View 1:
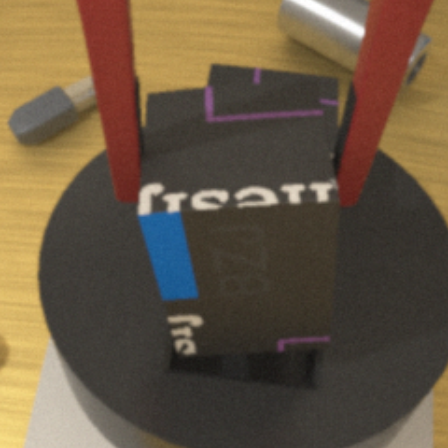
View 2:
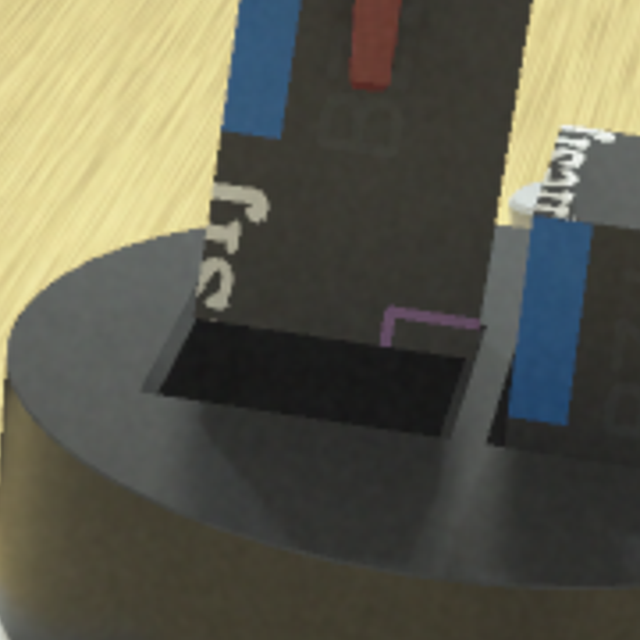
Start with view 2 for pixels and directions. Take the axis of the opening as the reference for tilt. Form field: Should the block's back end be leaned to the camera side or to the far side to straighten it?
The back end should be leaned 8° to the camera side.
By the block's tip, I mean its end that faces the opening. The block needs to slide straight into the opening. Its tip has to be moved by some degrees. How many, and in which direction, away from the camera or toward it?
8 degrees, away from the camera.
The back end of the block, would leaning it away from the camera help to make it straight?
No
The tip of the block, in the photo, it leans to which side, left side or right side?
left
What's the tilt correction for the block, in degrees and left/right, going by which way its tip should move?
3° right
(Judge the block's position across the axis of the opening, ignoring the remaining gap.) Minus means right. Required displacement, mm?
1.7 mm
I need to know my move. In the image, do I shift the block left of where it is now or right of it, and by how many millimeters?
Left of it, 1.7 mm
